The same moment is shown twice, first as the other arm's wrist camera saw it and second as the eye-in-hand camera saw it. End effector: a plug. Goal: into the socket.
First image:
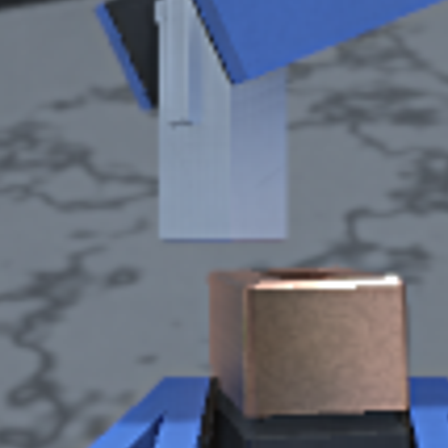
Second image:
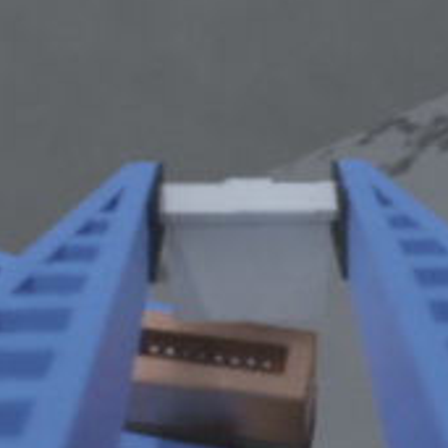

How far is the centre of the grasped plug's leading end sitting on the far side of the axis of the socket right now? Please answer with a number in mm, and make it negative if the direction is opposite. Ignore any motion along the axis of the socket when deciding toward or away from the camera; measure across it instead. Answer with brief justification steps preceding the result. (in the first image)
The first image: leading end at x=219, y=242, socket at x=298, y=274
The second image: leading end at x=248, y=308, socket at x=209, y=350
Let g be the gap along the axis, d the offset away from the first image's camera, and s the offset to the right in the first image
s ≈ -6.9 mm
In the first image it looks 3.1 mm out along the axis: 1.0 g + 0.04 d = 3.1
In the second image it looks 6.2 mm across the axis (right is positive): 0.93 d - 0.37 s = 6.2
Solving: g = 2.9 mm, d = 3.9 mm
=> +3.9
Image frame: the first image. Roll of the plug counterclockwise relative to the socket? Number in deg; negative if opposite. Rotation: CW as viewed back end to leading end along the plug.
+11
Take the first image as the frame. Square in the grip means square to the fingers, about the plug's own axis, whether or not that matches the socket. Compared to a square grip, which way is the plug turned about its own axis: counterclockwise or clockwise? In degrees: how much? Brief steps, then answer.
Across its leading end, its midline runs from x=192, y=242 to x=245, y=242
Square in the fingers, that would run from x=192, y=242 to x=245, y=242
So it's rolled about 0°
=> 0°
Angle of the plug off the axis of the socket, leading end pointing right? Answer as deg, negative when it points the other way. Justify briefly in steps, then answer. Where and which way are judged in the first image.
Leading end at x=219, y=242
10 mm back along its center line: x=219, y=131
If it were straight, that would be at x=216, y=131
The difference has a component of 2.8 px right
At about 11.05 px/mm, that's 2.8 / 11.05 = 0.3 mm
Its back end leans asin(0.3 / 10) = 2° that way, so its leading end points left
=> -2
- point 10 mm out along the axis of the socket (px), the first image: x=295, y=161
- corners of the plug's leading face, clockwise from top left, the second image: x=173, y=297, x=322, y=294, x=324, y=319, x=172, y=323
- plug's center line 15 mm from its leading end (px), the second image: x=248, y=239
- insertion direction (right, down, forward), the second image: [-0.01, 0.83, 0.55]
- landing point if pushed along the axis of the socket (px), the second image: x=248, y=321
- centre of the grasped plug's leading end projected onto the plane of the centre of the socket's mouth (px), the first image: x=220, y=274
